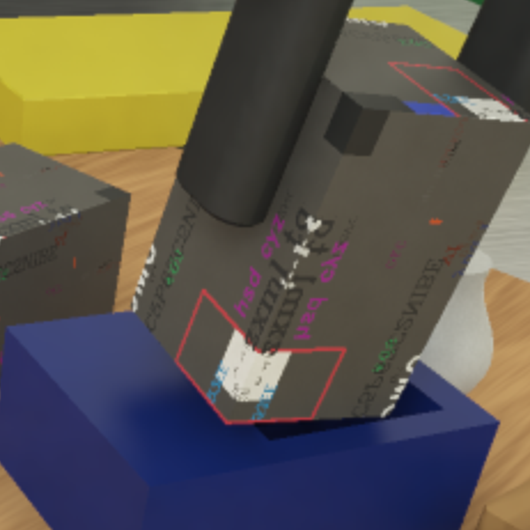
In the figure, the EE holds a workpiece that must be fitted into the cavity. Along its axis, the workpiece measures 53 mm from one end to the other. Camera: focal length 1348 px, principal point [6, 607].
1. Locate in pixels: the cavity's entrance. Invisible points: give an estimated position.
[299, 372]
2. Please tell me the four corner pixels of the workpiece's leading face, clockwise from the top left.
[129, 307], [284, 306], [388, 416], [226, 424]
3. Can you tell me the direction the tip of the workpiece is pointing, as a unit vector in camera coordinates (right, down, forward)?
[-0.24, 0.72, 0.65]
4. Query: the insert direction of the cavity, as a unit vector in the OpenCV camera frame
[-0.09, 0.77, 0.63]
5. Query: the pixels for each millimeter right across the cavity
5.5
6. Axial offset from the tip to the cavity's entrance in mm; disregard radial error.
5.3 mm
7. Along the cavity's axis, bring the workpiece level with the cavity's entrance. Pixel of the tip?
[251, 387]
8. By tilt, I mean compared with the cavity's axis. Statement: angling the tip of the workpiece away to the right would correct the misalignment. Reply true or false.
true
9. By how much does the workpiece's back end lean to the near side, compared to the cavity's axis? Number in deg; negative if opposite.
0
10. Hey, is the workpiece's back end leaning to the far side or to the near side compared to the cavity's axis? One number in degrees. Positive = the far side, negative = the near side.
0
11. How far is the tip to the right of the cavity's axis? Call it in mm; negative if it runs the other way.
-7.6
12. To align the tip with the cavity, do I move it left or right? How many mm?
right, 7.6 mm
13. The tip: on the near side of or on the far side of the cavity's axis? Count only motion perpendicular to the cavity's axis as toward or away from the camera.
near side
